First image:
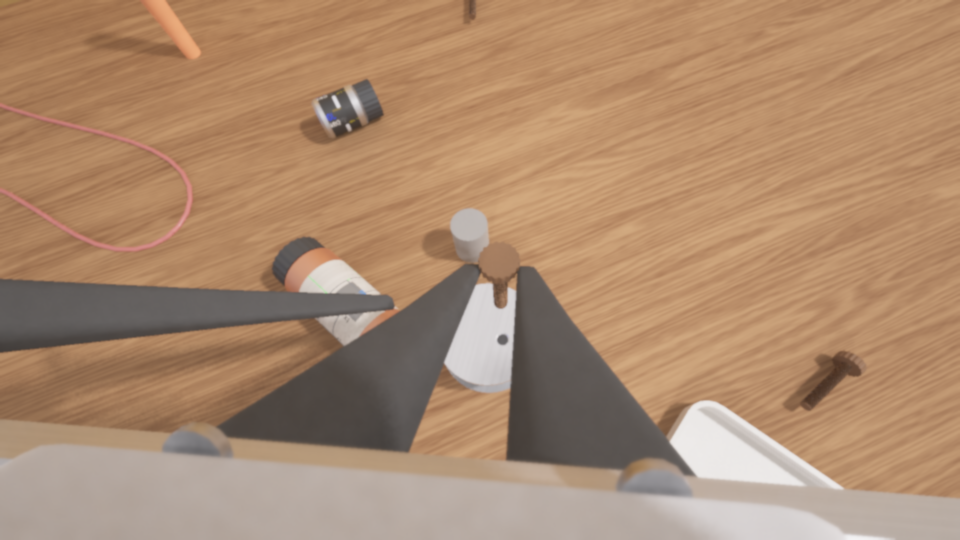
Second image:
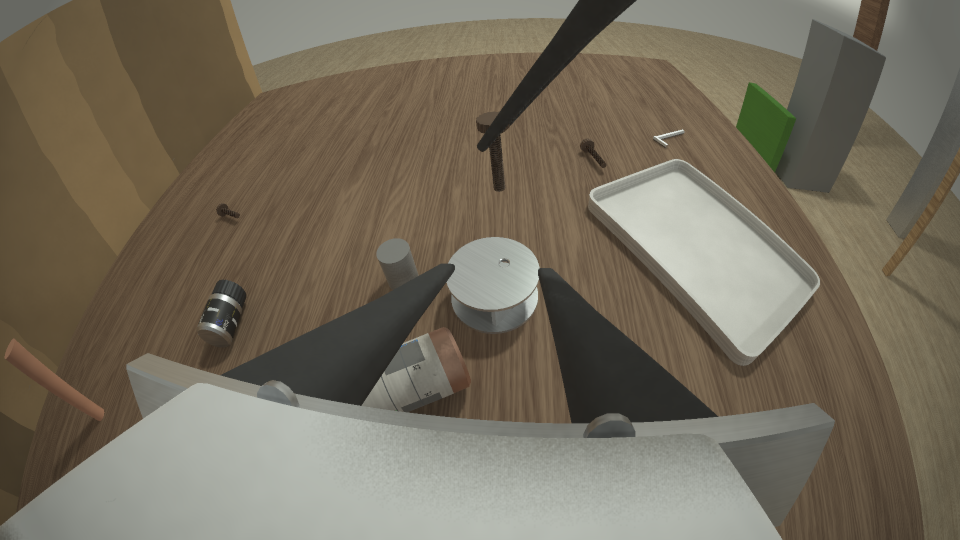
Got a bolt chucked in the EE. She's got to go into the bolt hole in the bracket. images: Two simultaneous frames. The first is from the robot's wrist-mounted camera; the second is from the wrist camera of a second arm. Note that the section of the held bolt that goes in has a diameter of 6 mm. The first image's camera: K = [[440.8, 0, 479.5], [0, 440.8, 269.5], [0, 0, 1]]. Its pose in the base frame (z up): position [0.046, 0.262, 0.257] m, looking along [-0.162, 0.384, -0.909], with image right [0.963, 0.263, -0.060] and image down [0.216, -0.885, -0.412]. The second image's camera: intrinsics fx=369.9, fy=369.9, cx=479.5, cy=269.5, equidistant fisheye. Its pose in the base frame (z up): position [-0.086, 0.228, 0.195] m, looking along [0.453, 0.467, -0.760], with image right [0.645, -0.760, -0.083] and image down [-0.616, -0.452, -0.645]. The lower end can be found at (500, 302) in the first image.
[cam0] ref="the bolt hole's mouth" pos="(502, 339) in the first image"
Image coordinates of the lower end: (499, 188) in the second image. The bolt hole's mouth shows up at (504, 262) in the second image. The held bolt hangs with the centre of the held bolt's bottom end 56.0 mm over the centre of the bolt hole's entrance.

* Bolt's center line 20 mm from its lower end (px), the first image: (500, 282)
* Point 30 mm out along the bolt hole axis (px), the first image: (501, 322)
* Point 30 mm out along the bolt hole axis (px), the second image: (502, 226)
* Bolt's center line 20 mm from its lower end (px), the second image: (496, 154)
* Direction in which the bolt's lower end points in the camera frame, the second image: [0.11, 0.66, 0.75]
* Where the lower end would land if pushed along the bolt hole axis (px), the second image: (503, 262)
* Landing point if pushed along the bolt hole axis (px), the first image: (502, 338)

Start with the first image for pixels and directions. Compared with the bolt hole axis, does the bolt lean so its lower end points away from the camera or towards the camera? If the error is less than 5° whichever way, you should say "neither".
neither

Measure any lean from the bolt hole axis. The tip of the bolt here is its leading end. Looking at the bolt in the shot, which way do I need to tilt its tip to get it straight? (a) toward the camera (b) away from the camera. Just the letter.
b

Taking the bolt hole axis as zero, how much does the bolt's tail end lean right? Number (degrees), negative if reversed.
0

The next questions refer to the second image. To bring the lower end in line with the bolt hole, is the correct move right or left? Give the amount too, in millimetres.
0.2 mm right

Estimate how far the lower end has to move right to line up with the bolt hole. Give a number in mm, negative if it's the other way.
0.2

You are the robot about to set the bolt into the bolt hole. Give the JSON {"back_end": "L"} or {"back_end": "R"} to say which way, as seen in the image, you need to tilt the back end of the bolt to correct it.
{"back_end": "R"}

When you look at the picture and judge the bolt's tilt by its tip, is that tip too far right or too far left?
The tip is too far right.
